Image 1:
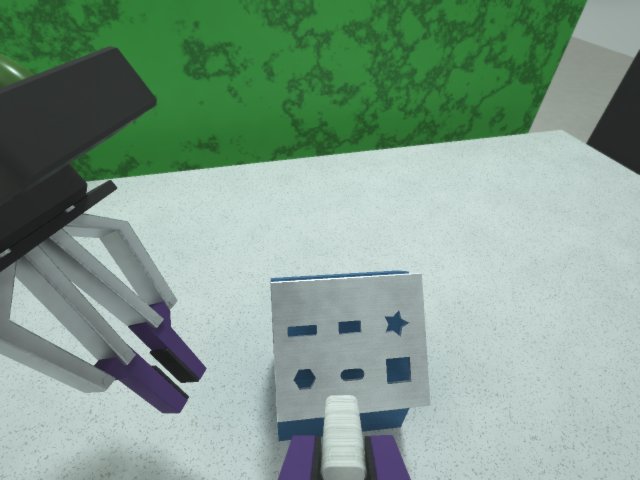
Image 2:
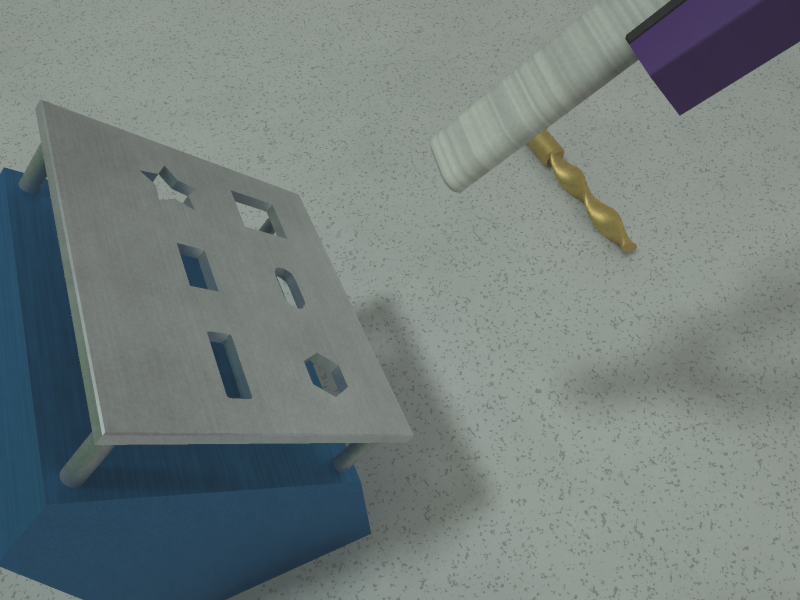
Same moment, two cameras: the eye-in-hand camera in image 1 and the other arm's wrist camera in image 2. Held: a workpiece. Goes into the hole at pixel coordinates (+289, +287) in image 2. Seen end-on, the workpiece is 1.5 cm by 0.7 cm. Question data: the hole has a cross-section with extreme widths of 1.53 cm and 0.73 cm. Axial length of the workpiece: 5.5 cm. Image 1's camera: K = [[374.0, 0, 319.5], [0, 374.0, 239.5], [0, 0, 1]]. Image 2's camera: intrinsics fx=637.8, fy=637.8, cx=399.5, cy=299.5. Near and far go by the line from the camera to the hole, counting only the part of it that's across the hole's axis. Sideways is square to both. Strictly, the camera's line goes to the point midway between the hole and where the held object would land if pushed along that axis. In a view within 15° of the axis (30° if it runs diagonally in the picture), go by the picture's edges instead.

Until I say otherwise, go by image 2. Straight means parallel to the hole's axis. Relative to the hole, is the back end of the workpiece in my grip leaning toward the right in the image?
Yes
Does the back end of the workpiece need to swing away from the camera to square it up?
Yes
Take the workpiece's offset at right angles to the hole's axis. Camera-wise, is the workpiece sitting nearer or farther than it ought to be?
nearer
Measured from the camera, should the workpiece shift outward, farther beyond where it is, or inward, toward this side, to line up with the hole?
Outward
